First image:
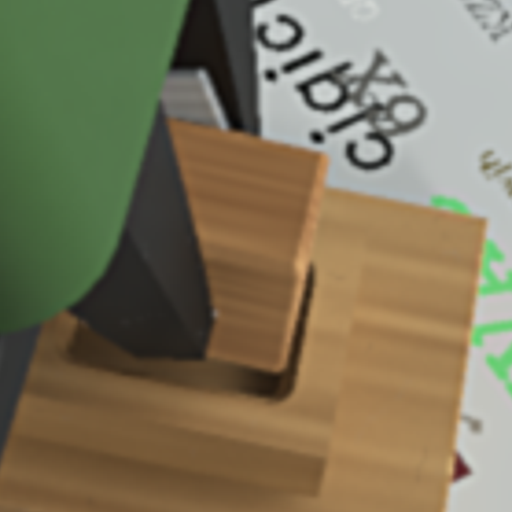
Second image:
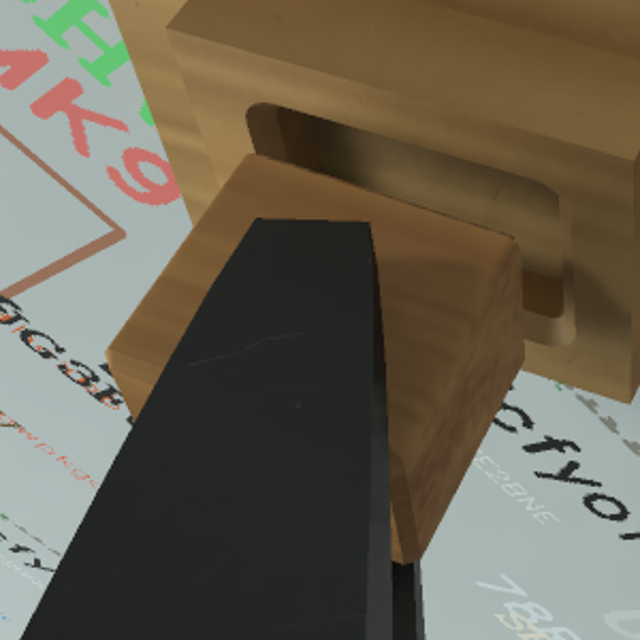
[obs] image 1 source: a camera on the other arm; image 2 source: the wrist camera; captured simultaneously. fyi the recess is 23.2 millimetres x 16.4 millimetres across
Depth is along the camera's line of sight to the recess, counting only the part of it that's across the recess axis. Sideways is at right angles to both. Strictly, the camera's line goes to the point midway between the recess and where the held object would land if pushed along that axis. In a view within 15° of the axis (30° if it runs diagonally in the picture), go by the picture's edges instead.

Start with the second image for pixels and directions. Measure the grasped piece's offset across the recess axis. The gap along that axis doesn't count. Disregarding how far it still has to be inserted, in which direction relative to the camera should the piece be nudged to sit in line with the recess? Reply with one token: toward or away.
toward

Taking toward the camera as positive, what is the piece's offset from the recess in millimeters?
-0.8 mm

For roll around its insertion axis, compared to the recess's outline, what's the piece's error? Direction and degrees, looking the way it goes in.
Clockwise 2°
